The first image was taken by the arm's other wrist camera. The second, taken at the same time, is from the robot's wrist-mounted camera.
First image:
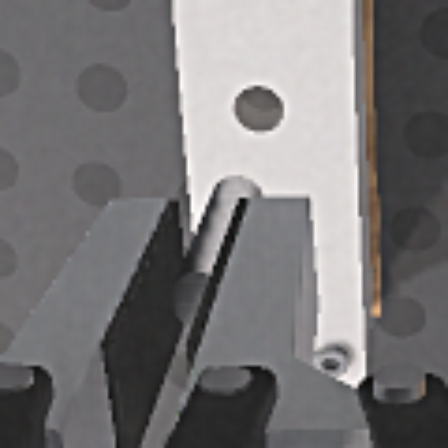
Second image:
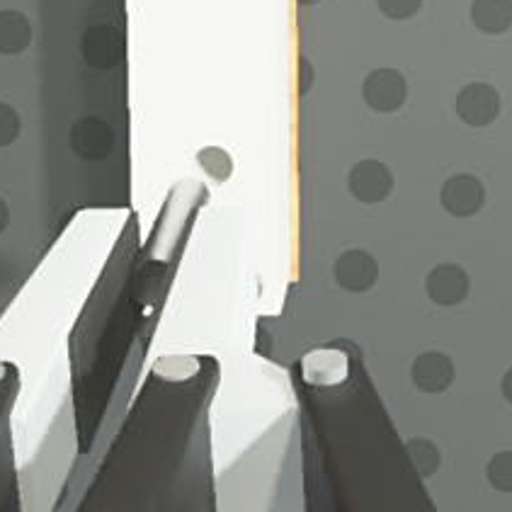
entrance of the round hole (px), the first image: (258, 109)
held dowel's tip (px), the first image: (237, 200)
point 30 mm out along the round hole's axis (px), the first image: (233, 210)
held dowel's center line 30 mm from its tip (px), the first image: (201, 298)
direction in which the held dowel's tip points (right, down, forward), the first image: [-0.02, -0.25, 0.97]
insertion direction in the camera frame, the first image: [-0.03, -0.37, 0.93]
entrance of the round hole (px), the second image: (212, 165)
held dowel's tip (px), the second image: (188, 198)
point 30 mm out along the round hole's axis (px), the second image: (184, 208)
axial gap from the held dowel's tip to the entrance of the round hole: 26.2 mm
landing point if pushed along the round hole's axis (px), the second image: (212, 162)
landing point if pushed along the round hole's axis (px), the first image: (259, 113)

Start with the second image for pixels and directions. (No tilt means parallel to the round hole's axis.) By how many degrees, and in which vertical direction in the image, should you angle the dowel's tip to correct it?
8° down

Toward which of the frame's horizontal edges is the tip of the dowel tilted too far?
Toward the top edge

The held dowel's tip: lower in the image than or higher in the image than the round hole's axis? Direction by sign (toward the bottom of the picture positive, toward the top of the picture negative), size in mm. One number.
-0.7

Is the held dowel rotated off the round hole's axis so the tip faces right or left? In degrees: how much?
left, 1 deg

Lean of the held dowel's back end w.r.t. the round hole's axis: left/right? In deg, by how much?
right, 1 deg

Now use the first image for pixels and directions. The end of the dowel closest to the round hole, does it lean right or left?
It leans right.

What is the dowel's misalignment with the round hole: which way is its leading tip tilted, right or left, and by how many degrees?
Right, 3 degrees
